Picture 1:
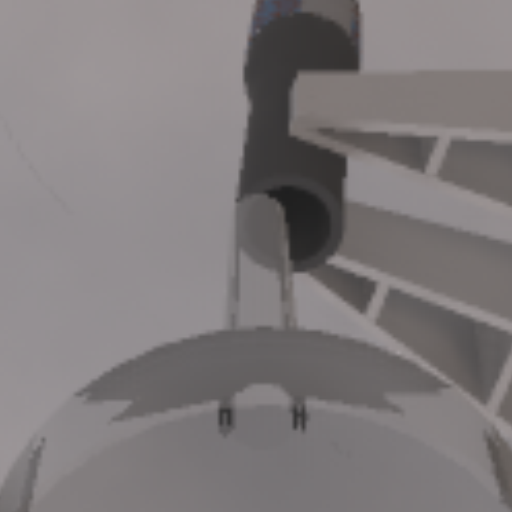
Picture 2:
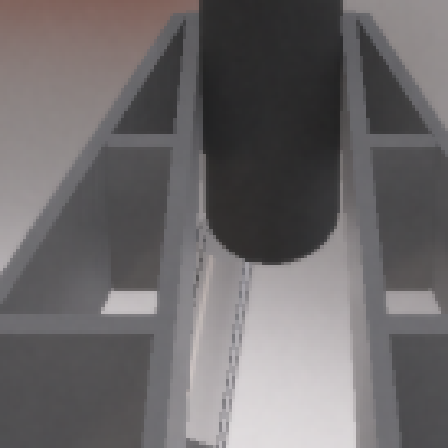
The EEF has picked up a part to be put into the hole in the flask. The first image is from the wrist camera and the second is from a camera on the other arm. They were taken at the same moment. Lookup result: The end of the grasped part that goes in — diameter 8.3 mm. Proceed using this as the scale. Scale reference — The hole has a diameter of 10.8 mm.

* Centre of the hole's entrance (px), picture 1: (288, 224)
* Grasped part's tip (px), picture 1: (257, 220)
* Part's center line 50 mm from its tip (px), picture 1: (263, 444)
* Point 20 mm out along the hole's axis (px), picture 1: (280, 316)
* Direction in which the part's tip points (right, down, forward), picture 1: [-0.01, -0.16, 0.99]
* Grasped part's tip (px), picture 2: (227, 235)
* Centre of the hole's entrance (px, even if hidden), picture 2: (272, 205)
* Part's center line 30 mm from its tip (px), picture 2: (194, 435)
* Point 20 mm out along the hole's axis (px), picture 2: (273, 346)
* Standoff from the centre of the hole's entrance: 0.0100 m
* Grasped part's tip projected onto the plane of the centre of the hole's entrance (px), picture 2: (225, 165)
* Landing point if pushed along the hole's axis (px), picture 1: (263, 178)
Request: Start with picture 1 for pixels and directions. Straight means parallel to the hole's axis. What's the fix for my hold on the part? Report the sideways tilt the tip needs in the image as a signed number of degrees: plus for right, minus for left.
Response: 3.5°
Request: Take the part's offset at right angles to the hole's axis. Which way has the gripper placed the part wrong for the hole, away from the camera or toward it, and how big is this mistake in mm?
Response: Toward the camera, 6.1 mm.
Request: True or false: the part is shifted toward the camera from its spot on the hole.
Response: True
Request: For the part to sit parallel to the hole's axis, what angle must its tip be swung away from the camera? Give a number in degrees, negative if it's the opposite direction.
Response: -7.6
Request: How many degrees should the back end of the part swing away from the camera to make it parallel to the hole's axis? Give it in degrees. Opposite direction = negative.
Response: 7.6
